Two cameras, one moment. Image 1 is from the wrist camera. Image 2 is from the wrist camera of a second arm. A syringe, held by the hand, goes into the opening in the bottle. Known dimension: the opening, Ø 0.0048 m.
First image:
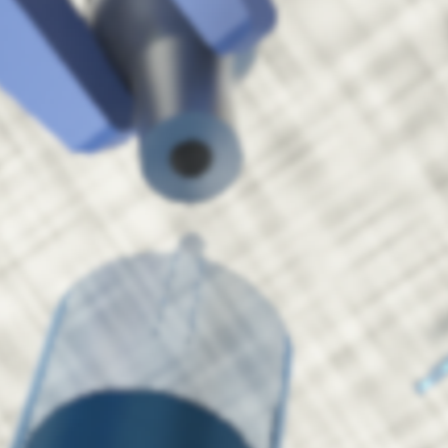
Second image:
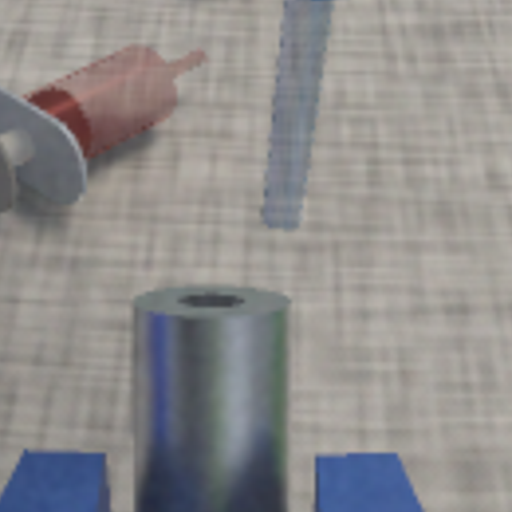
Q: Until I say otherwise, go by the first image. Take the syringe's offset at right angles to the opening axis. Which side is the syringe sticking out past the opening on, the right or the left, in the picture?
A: left

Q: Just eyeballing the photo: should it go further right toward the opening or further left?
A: It should go further right.

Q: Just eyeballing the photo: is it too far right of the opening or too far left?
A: It's too far left.

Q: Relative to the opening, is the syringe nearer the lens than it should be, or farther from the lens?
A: Farther

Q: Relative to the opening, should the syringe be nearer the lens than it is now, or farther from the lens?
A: Nearer

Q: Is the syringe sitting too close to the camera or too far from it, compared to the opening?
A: Too far

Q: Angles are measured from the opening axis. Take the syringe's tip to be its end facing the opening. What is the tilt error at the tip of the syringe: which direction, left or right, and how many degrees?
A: Right, 9°

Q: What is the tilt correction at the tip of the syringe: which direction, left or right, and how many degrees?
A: Left, 9°
